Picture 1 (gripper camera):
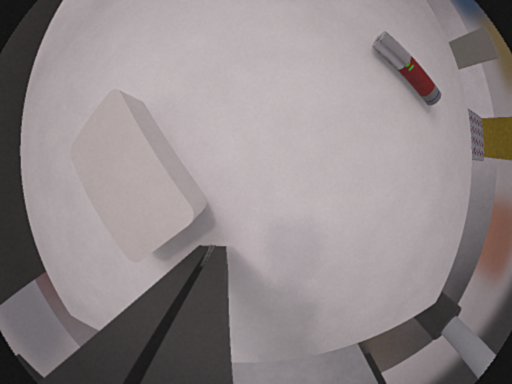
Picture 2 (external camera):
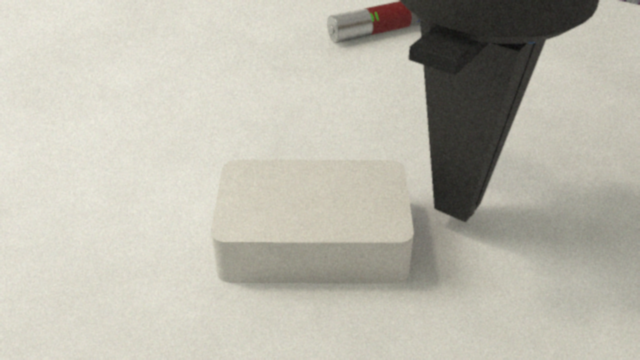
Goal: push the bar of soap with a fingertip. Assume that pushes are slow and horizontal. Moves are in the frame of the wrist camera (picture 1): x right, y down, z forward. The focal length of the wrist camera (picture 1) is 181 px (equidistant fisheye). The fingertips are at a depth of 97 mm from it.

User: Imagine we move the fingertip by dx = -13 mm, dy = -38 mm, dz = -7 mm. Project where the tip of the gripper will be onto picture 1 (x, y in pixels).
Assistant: (185, 190)

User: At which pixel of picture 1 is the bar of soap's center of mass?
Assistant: (128, 175)

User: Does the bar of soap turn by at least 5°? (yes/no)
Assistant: yes

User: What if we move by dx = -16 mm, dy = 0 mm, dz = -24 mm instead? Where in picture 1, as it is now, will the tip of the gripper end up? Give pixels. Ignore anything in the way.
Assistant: (170, 271)

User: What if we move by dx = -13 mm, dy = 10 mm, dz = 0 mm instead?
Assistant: (194, 270)

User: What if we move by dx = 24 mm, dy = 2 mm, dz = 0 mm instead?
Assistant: (256, 261)

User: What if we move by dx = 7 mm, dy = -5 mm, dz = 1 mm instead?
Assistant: (226, 248)

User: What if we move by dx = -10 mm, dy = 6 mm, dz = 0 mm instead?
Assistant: (199, 265)
